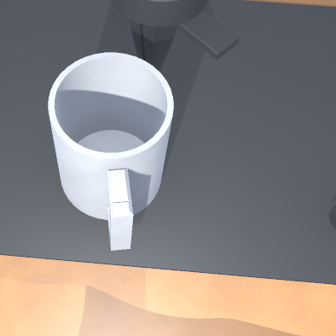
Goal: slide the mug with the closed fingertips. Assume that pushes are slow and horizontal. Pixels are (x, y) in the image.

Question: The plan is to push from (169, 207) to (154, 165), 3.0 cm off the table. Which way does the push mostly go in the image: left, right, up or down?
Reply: up

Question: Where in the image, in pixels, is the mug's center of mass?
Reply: (111, 154)

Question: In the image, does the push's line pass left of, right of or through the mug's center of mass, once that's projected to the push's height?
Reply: Right of it

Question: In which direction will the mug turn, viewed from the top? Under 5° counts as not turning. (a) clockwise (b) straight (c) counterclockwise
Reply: c
